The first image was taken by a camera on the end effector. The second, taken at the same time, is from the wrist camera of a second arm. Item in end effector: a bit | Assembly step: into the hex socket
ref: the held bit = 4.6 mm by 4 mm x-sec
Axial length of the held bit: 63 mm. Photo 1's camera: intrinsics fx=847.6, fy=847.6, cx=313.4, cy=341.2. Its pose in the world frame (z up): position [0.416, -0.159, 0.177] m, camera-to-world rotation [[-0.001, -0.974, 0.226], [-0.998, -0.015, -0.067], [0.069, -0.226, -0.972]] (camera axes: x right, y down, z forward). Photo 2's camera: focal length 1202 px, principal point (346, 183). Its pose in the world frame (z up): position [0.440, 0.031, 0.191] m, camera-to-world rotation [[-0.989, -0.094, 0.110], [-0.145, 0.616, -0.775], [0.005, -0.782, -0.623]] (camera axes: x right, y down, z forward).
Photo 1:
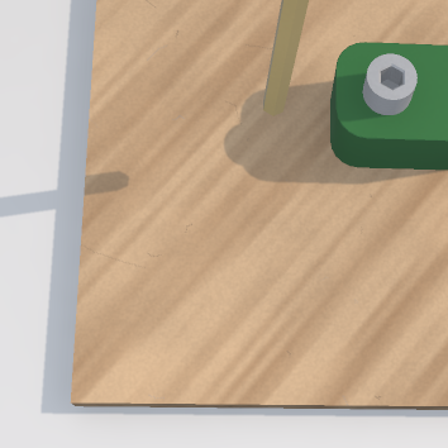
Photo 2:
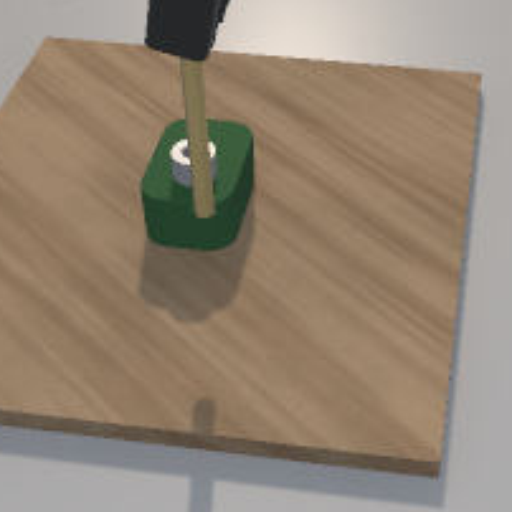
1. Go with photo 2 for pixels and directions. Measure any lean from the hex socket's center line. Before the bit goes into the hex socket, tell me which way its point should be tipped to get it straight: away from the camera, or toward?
Away
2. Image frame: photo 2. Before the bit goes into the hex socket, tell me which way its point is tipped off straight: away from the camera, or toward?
Toward
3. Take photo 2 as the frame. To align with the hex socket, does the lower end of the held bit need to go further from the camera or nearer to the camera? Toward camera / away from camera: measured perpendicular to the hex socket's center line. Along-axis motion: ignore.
Further
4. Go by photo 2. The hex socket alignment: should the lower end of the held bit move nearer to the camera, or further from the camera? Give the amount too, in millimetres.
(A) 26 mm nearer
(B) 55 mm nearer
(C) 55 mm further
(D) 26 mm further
D
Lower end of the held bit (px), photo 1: (273, 106)
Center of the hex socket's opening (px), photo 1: (392, 76)
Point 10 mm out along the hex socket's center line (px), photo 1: (400, 49)
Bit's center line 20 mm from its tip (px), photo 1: (285, 47)
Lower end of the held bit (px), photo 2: (204, 213)
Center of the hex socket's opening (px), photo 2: (193, 151)
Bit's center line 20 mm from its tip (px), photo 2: (197, 133)
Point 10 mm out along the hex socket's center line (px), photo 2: (190, 116)
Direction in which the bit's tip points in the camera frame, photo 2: [0.01, 0.83, 0.55]
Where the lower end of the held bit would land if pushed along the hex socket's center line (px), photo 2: (205, 221)
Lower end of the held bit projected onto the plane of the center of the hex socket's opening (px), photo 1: (272, 112)
